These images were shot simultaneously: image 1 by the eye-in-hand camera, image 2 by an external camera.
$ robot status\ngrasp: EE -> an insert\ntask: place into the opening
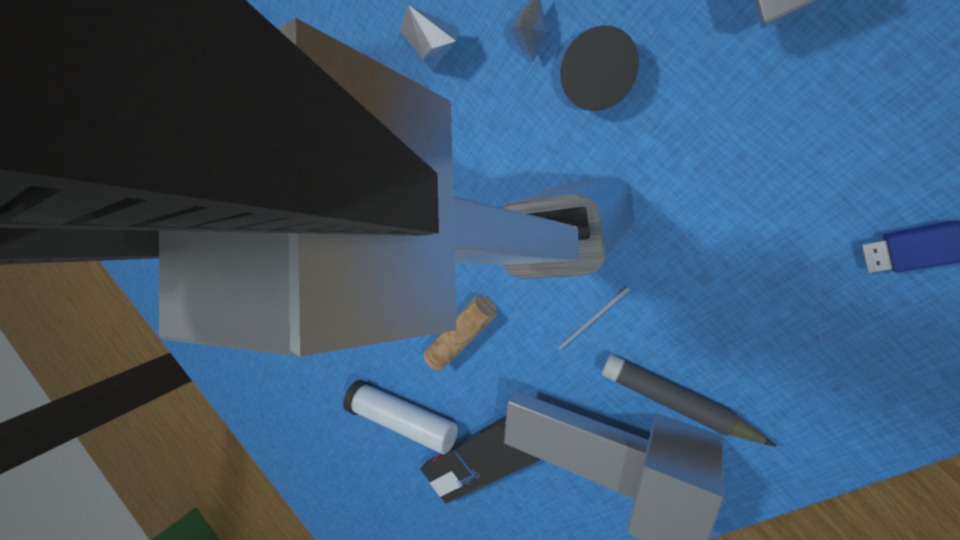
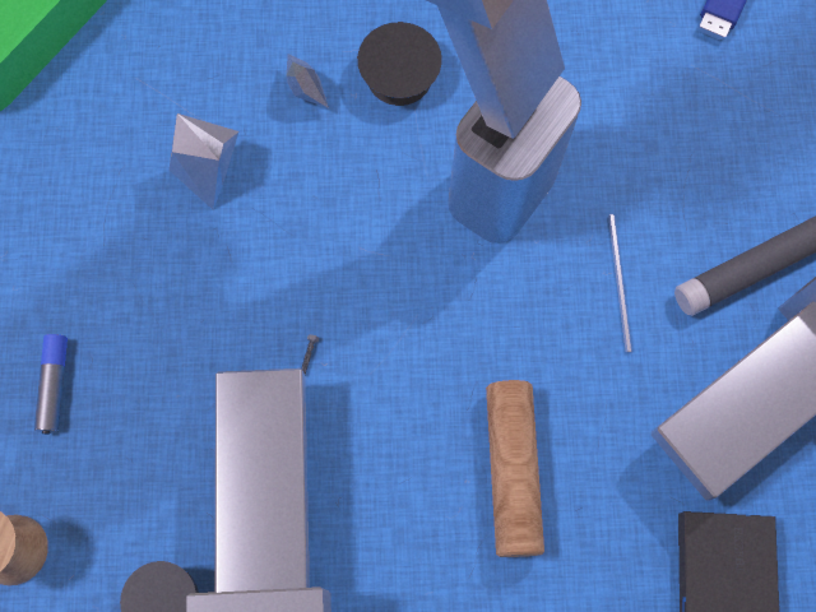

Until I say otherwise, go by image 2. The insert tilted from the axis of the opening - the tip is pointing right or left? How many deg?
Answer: Right, 18.0 degrees
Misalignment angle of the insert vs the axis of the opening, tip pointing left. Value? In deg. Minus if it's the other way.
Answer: -18.0
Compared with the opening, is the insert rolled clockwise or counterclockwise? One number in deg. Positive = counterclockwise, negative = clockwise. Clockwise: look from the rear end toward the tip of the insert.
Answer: 0.0
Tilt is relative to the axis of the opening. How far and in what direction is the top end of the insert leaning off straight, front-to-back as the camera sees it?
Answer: 2.9° away from the camera
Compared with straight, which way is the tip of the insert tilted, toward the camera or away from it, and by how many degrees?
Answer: Toward the camera, 2.9°
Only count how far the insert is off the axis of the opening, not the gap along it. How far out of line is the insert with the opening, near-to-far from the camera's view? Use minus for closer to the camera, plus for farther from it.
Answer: -2.3 mm
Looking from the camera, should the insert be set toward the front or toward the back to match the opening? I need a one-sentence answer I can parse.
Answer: It should be set toward the back.
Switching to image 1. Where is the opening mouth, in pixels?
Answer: [547, 227]
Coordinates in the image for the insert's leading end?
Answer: [538, 246]
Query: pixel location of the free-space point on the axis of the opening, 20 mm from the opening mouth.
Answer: [532, 236]
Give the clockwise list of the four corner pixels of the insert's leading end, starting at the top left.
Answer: [503, 236], [576, 228], [577, 258], [504, 262]
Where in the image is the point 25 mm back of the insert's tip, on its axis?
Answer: [509, 243]
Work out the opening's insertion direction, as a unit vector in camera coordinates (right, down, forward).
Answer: [0.47, -0.29, 0.83]
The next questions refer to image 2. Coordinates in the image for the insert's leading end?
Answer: [526, 97]
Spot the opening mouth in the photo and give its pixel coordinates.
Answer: [510, 106]
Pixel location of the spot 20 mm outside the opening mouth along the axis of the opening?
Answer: [515, 83]
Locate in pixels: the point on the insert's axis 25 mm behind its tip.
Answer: [514, 61]
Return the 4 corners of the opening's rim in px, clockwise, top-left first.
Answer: [521, 63], [551, 82], [499, 149], [469, 130]
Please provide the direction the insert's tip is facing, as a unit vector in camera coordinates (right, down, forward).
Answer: [0.28, 0.38, 0.88]
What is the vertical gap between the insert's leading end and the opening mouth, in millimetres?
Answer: 14.7 mm
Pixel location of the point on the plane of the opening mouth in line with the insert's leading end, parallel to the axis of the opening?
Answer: [522, 113]
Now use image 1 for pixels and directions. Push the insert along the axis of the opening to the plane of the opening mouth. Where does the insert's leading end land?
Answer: [549, 239]
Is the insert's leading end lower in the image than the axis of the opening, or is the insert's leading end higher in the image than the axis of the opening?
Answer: Lower
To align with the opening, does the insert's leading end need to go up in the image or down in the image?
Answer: Up
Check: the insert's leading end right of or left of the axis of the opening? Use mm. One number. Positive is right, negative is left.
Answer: 1.2
